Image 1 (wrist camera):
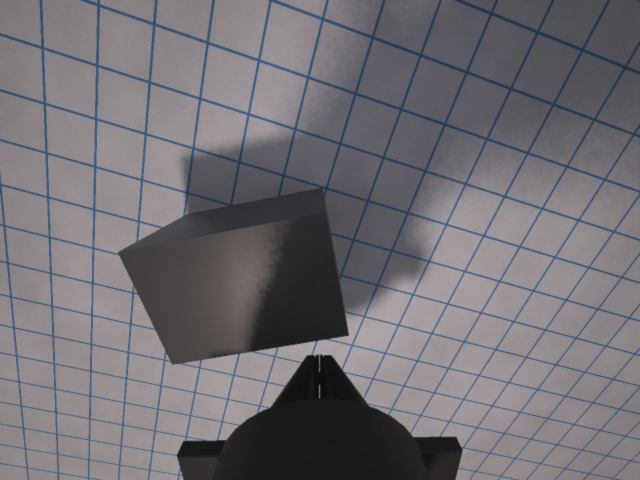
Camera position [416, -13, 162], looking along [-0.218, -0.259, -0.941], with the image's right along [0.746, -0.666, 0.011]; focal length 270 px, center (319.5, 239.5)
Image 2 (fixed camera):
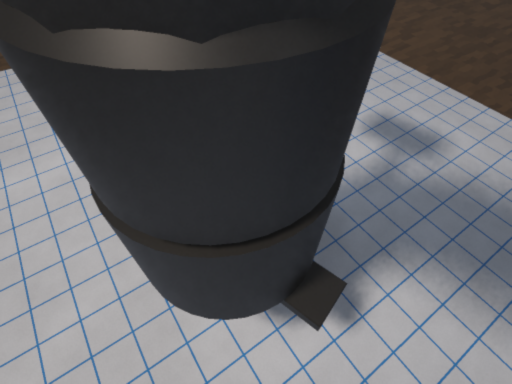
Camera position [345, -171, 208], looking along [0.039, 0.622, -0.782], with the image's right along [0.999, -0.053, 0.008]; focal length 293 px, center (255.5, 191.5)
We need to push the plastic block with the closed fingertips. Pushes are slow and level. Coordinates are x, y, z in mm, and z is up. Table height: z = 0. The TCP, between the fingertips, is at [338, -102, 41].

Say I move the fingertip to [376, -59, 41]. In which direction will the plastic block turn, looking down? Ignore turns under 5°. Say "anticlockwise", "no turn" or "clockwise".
anticlockwise
